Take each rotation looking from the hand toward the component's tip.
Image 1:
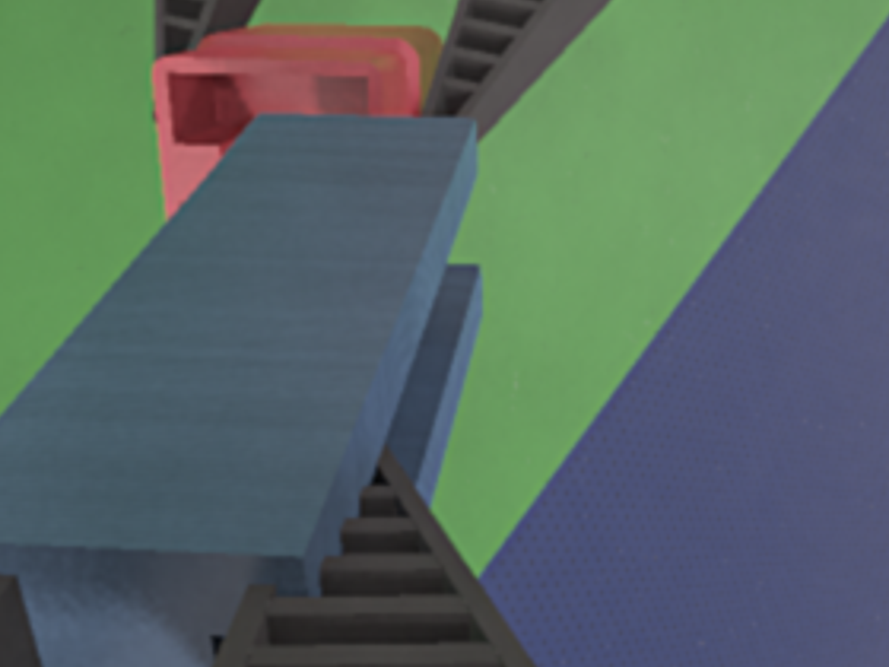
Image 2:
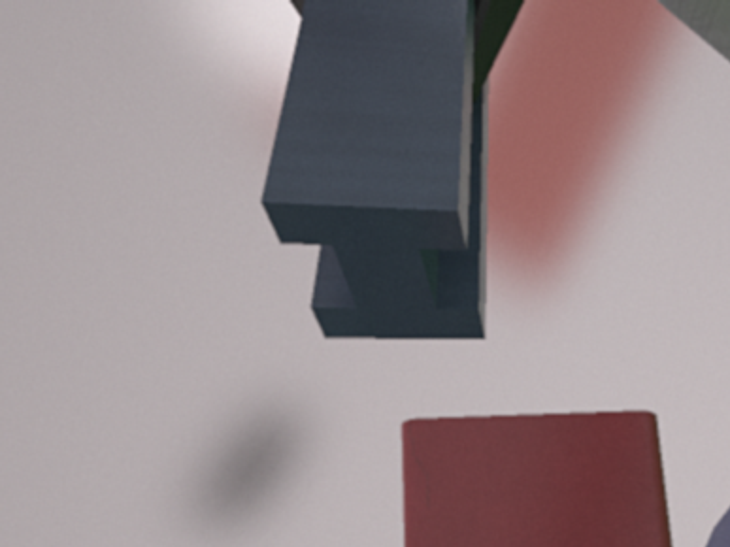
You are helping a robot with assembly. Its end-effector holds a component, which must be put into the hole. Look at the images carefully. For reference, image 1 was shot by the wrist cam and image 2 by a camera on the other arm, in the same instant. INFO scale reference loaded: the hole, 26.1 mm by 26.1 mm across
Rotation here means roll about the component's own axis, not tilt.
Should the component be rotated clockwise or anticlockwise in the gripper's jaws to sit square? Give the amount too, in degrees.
Clockwise, 1°
